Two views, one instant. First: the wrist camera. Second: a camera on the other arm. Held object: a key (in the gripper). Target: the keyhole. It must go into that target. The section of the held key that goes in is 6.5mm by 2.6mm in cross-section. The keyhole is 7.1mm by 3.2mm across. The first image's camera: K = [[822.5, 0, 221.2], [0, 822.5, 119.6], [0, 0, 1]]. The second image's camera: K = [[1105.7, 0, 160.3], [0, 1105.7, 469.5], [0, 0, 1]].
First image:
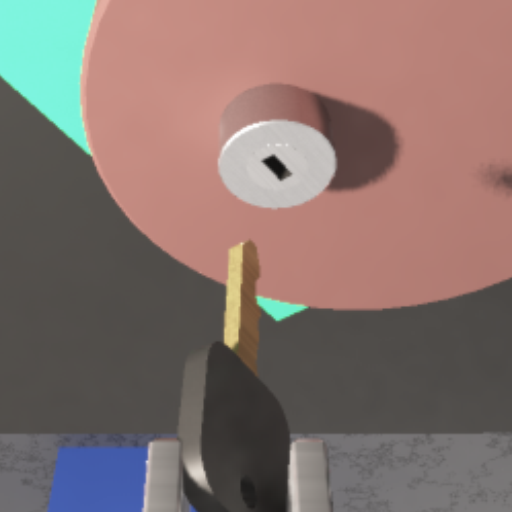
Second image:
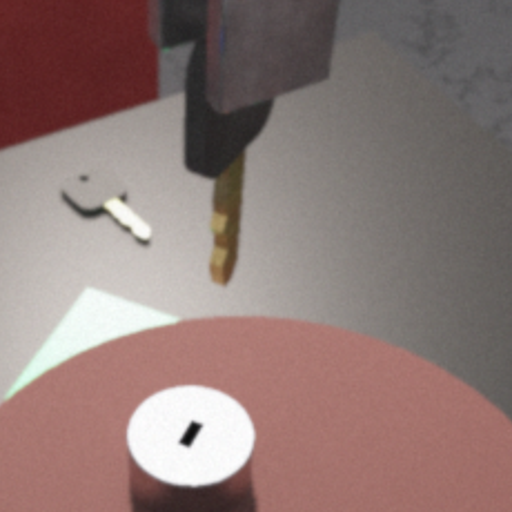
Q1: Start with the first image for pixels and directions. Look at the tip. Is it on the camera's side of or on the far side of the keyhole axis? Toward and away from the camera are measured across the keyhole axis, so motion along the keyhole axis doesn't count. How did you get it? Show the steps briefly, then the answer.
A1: The first image: tip at (246, 245), keyhole at (277, 167)
The second image: tip at (221, 281), keyhole at (190, 434)
Let g be the gap along the axis, d the offset away from the first image's camera, and s the offset to the right in the first image
s ≈ -6.2 mm
In the first image it looks 12.9 mm out along the axis: 0.67 g + 0.74 d + 0.02 s = 12.9
In the second image it looks 26.7 mm out along the axis: 0.63 g - 0.42 d - 0.66 s = 26.7
Solving: g = 29.7 mm, d = -9.3 mm
Answer: camera's side
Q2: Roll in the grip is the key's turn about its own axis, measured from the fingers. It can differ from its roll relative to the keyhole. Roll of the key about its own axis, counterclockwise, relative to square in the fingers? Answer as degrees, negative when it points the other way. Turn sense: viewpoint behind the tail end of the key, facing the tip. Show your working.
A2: Across its tip, its midline runs from (240, 248) to (253, 242)
Square in the fingers, that would run from (239, 245) to (254, 245)
So it's rolled about 31° counterclockwise
Answer: +31
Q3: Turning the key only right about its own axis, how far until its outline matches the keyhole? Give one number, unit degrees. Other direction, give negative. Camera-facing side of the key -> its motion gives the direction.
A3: -5
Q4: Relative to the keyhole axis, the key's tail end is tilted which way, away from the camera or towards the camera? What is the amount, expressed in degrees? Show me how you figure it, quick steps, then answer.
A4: Tip at (246, 245)
30 mm back along its center line: (240, 398)
If it were straight, that would be at (249, 402)
The difference has a component of 4.2 px towards the camera
At about 4.04 px/mm, that's 4.2 / 4.04 = 1.0 mm
Its tail end leans asin(1.0 / 30) = 2° that way, so its tip points away from the camera
Answer: towards, 2 deg
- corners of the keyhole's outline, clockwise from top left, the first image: (261, 160), (273, 153), (293, 174), (280, 181)
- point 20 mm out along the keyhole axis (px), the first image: (281, 239)
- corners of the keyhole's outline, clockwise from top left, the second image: (191, 418), (206, 423), (190, 450), (175, 444)
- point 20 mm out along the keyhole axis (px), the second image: (192, 362)
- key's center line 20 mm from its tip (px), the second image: (227, 185)
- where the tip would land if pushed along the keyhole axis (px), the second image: (215, 394)
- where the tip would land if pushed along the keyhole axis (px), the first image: (245, 133)
